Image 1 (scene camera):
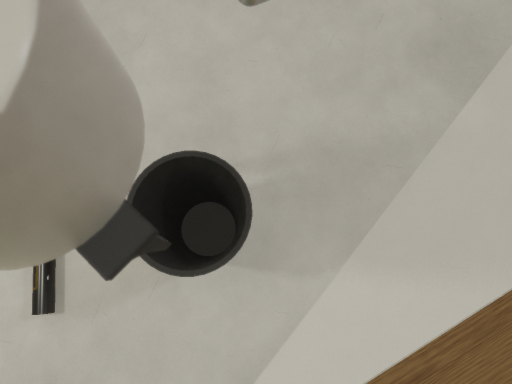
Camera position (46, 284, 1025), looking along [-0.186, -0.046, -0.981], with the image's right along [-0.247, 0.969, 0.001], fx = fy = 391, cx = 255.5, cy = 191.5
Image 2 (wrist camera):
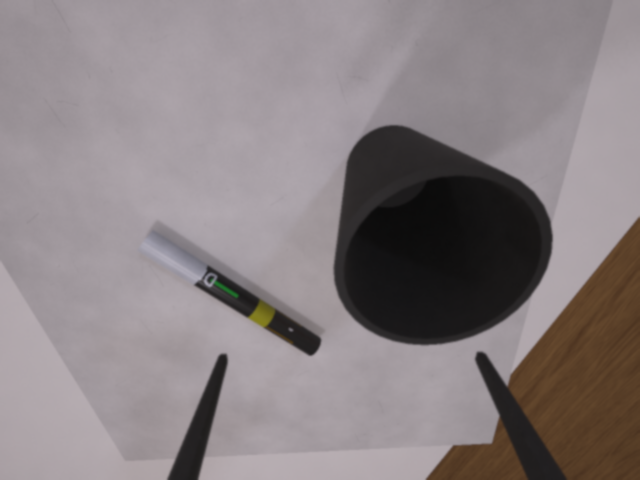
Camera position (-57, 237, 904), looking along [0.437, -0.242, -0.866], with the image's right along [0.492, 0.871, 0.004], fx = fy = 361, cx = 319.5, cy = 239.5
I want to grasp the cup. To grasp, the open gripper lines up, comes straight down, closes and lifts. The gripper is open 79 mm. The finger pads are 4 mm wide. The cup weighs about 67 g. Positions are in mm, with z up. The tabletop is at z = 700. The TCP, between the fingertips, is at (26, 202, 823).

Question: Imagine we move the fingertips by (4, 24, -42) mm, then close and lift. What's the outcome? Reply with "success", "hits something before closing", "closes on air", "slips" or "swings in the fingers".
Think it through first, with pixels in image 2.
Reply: Open fingertips: (303, 262) and (496, 261)
Their height above the table: 81 mm
Way in: a finger hits the cup at (527, 289).
Answer: hits something before closing
